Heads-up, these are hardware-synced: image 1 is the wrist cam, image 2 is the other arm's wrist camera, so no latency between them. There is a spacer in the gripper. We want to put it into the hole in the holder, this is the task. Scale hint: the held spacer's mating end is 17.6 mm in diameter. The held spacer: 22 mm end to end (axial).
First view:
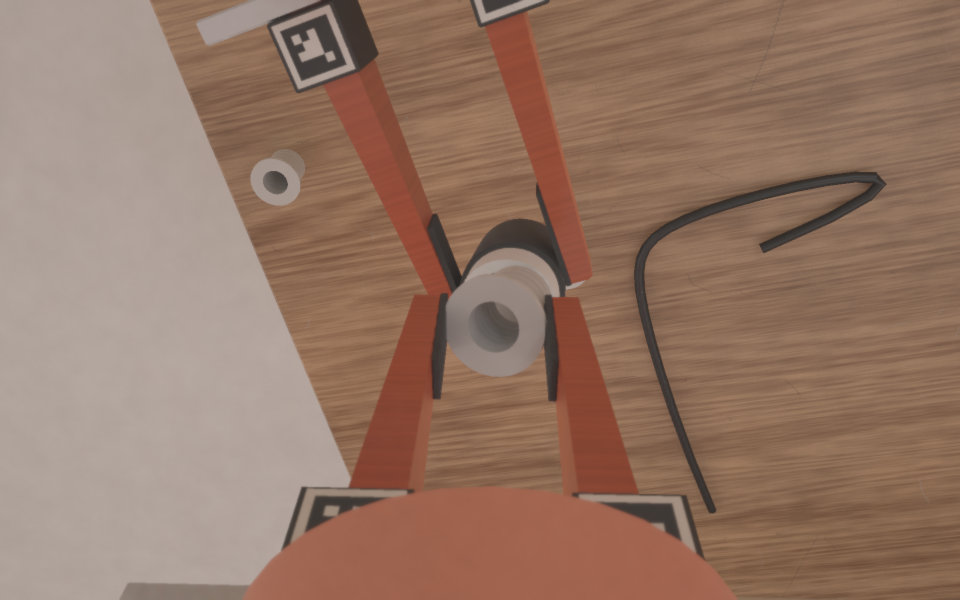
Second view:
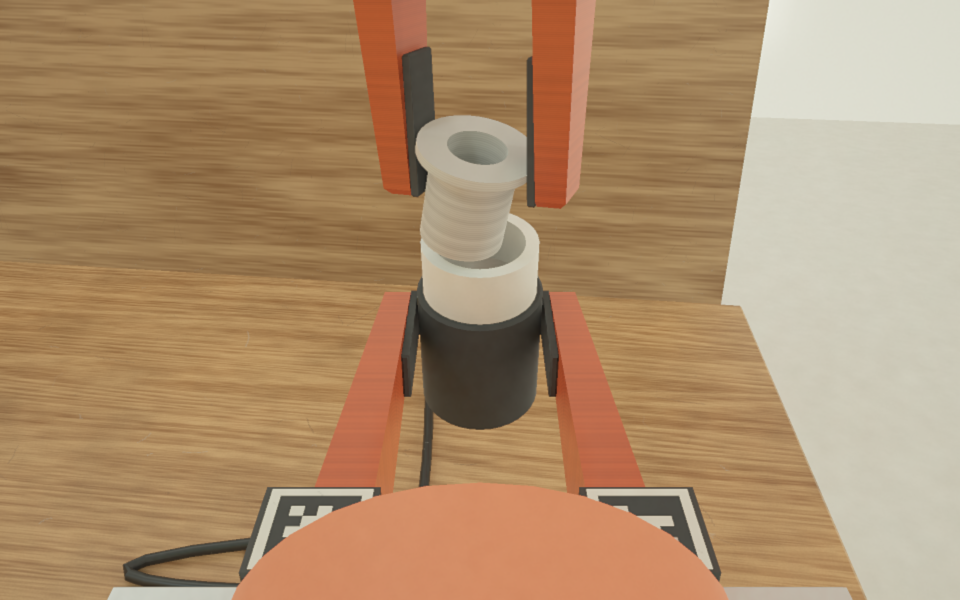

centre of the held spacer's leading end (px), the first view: [517, 299]
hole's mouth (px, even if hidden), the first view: [507, 308]
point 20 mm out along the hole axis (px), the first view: [498, 334]
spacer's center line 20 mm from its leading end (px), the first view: [495, 325]
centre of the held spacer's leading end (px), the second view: [461, 234]
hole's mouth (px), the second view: [480, 241]
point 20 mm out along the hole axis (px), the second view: [480, 159]
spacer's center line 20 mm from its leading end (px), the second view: [476, 154]
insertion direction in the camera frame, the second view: [0.00, 0.77, 0.64]
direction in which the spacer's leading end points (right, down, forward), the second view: [-0.16, 0.73, 0.67]
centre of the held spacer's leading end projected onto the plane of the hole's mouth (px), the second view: [461, 247]
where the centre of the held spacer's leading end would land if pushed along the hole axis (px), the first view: [518, 295]

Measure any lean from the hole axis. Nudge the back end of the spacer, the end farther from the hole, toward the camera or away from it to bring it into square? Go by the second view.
Away from it

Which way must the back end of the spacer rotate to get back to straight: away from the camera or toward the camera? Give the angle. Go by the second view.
Away from the camera, 3°

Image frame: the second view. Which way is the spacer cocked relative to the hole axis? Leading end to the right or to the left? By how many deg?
left, 9 degrees

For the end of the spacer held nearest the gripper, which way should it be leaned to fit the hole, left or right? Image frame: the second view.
left

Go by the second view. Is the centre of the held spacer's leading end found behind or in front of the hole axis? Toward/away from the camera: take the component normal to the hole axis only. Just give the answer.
in front
